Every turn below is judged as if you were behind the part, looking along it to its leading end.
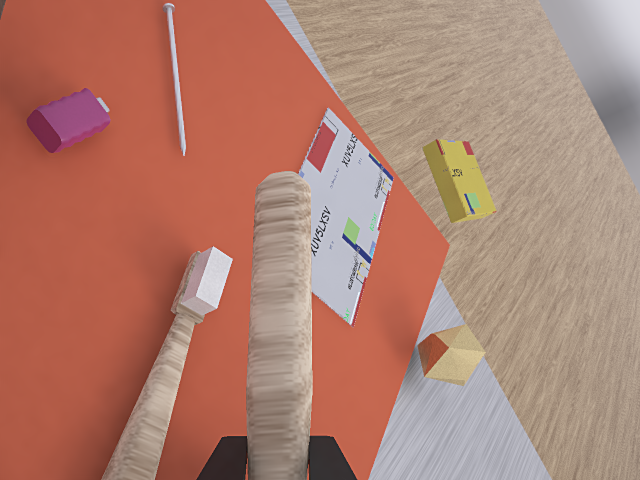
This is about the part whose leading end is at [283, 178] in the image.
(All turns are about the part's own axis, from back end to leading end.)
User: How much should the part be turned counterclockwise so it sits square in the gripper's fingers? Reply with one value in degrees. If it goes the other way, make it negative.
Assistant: -19
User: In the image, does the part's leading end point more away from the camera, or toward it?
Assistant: away
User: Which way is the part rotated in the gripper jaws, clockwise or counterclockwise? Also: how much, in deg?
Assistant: 19° counterclockwise
